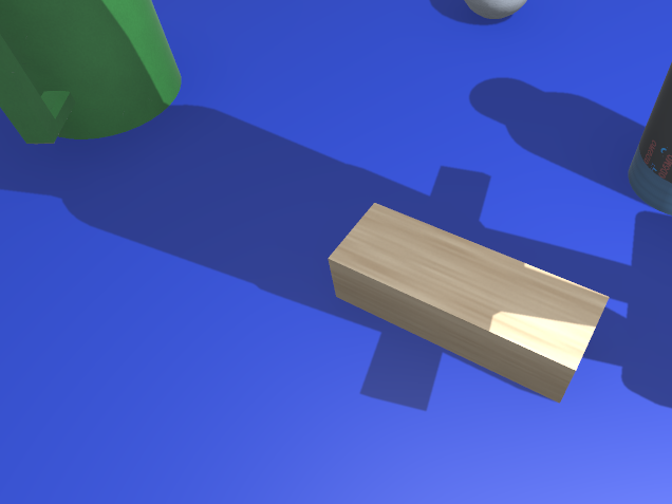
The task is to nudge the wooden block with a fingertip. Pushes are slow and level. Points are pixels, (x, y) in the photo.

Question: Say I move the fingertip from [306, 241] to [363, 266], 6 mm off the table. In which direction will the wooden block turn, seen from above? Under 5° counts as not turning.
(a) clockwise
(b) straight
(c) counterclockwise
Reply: b
